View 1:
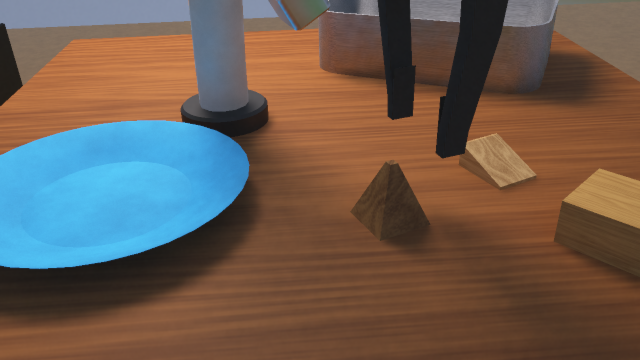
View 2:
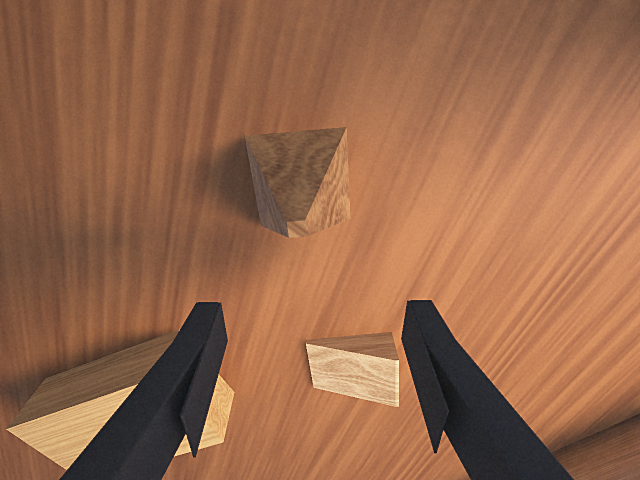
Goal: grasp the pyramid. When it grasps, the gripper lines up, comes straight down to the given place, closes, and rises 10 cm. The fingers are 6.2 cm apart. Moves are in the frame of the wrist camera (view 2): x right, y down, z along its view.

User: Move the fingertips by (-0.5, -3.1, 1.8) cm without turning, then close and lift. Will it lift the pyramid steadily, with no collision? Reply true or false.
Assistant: true

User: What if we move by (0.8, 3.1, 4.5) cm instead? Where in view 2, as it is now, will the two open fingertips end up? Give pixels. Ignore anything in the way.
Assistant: (268, 365) and (399, 363)

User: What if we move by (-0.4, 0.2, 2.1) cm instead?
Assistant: (228, 316) and (382, 314)

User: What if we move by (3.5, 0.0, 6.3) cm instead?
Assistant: (324, 294) and (442, 293)
